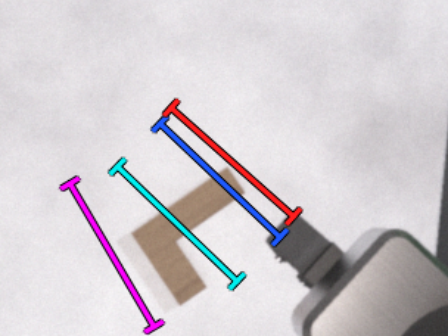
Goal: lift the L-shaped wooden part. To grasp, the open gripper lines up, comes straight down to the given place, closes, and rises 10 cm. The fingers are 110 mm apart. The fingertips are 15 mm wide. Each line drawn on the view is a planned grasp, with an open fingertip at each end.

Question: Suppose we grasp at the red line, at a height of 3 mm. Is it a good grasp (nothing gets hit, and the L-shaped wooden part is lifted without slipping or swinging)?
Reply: No.
